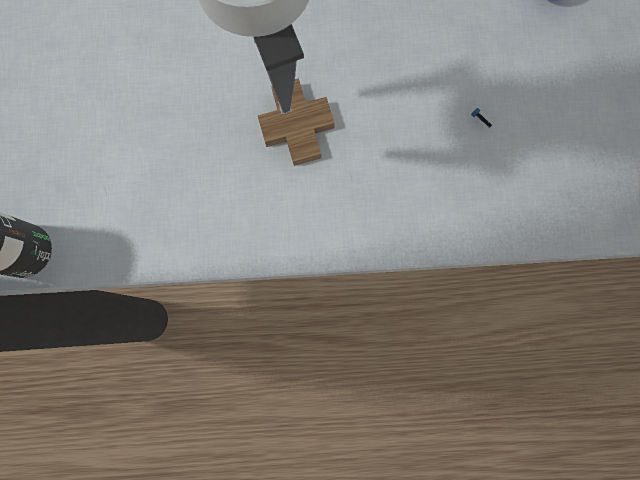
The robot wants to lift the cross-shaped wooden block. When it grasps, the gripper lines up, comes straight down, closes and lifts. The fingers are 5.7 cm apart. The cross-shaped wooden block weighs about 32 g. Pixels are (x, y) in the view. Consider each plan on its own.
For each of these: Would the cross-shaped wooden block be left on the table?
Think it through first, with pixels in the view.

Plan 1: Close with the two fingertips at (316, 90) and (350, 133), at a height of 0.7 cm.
Way in: clear.
The fingers overlap it by 0.8 cm from their tips.
They only catch its edge, so the first finger pushes it aside.
Answer: Yes.

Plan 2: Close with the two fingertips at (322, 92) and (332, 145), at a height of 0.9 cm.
Way in: clear.
The fingers overlap it by 0.6 cm from their tips.
Width at the pads: 2.8 cm
Once gripped, the pads press on it head-on.
Weight: about 32 g
Center of mass: (296, 122), 3.2 cm horizontally from the middle of where it's gripped
The pads can hold that.
Answer: No.

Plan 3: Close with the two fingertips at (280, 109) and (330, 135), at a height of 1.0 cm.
Way in: a finger hits the cross-shaped wooden block at (276, 101).
Answer: Yes.

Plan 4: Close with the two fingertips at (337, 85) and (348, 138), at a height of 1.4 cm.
Way in: clear.
Between the pads: nothing. They close 0.8 cm to the side of it.
Answer: Yes.

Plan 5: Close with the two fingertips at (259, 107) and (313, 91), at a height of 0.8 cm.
Way in: clear.
The fingers overlap it by 0.7 cm from their tips.
Width at the pads: 2.8 cm
Once gripped, the pads press on it head-on.
Weight: about 32 g
Center of mass: (296, 122), 2.6 cm horizontally from the middle of where it's gripped
The pads can hold that.
Answer: No.

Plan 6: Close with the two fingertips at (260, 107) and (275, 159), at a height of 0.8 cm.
Way in: clear.
The fingers overlap it by 0.7 cm from their tips.
Width at the pads: 2.8 cm
Once gripped, the pads press on it head-on.
Weight: about 32 g
Center of mass: (296, 122), 3.0 cm horizontally from the middle of where it's gripped
The pads can hold that.
Answer: No.
